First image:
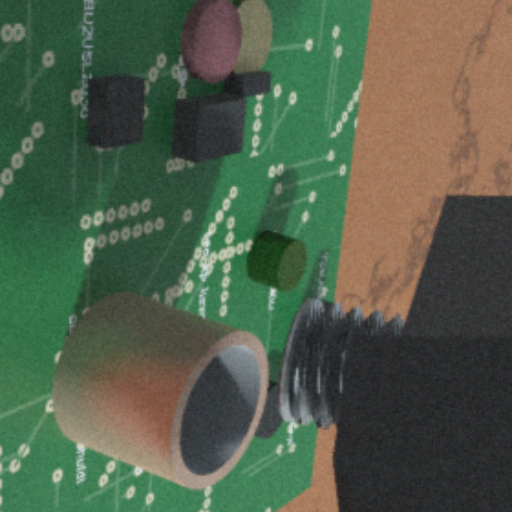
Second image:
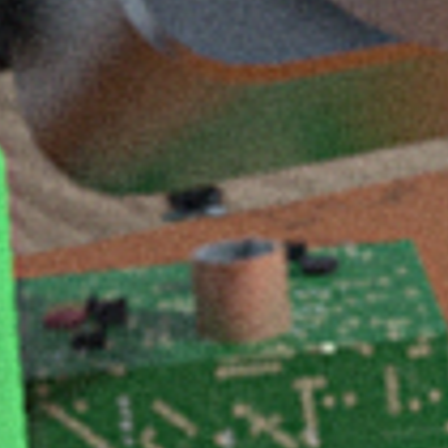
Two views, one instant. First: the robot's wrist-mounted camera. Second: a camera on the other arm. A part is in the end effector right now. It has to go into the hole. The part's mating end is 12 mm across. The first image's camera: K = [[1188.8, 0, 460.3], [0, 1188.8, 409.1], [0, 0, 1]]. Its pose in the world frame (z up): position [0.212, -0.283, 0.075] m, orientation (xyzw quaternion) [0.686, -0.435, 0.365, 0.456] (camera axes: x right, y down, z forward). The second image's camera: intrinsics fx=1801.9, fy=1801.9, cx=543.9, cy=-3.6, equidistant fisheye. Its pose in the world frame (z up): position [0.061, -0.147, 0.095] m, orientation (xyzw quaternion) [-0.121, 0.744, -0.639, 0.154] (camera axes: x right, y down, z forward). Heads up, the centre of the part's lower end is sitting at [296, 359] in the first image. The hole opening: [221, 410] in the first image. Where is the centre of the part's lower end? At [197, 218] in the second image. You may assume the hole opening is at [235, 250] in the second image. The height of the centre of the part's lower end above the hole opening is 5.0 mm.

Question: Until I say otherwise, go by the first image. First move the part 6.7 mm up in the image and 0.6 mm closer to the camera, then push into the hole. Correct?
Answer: Not yet. That move goes the wrong way. Tilt the part's rear end 8° down in the image and 13° closer to the camera, pivoting on its leading end. Shift the part 6.7 mm down in the image and 0.6 mm closer to the camera. Then slide it straight in.
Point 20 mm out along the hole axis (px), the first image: [413, 481]
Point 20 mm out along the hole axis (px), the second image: [221, 128]
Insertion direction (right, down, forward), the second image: [0.07, 0.99, 0.14]
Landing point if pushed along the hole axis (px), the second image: [200, 248]
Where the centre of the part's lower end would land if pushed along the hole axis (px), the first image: [250, 343]
